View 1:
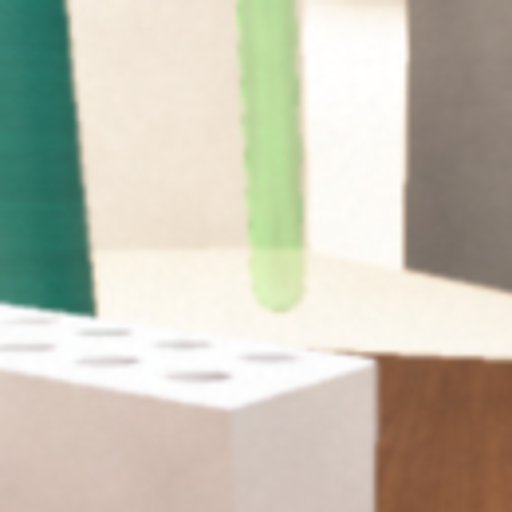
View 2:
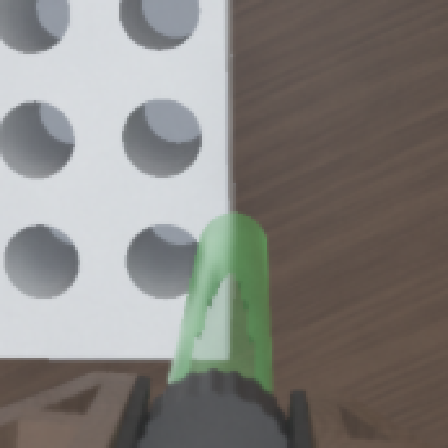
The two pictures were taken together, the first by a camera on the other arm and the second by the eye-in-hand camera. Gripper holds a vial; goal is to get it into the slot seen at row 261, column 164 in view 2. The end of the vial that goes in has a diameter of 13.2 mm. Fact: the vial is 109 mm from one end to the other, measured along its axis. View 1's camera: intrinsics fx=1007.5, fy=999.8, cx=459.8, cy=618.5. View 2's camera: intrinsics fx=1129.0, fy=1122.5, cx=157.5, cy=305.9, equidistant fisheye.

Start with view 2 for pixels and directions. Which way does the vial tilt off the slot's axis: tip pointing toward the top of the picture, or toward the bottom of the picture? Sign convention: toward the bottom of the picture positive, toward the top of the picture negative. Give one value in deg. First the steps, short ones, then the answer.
Tip at [233, 239]
50 mm back along its center line: [227, 309]
If it were straight, that would be at [227, 313]
The difference has a component of 4.5 px toward the top of the picture
At about 6.09 px/mm, that's 4.5 / 6.09 = 0.7 mm
Its back end leans asin(0.7 / 50) = 1° that way, so its tip points toward the bottom of the picture
Answer: 1

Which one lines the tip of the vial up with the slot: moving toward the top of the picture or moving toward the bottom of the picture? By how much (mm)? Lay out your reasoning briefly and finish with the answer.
Tip at [233, 239], slot at [164, 261]
Gap along the axis ≈ 8.3 mm
Pushed straight in, it lands at [234, 229]
Its miss has a component of 33.4 px toward the top of the picture
Scale that way ≈ 4.67 px/mm
Offset = 33.4 / 4.67 = 7.2 mm
Answer: Down, 7.2 mm

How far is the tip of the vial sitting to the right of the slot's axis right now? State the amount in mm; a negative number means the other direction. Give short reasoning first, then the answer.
Tip at [233, 239], slot at [164, 261]
Gap along the axis ≈ 8.3 mm
Pushed straight in, it lands at [234, 229]
Its miss has a component of 69.4 px to the right
Scale that way ≈ 4.83 px/mm
Offset = 69.4 / 4.83 = 14.4 mm
Answer: 14.4
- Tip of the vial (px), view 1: [279, 312]
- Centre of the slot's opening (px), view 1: [269, 357]
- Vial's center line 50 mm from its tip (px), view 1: [269, 89]
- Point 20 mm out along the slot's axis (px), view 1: [265, 271]
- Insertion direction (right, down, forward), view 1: [-0.04, 0.90, 0.43]
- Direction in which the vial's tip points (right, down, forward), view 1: [-0.03, 0.90, 0.42]
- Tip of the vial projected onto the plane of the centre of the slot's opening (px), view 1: [280, 345]
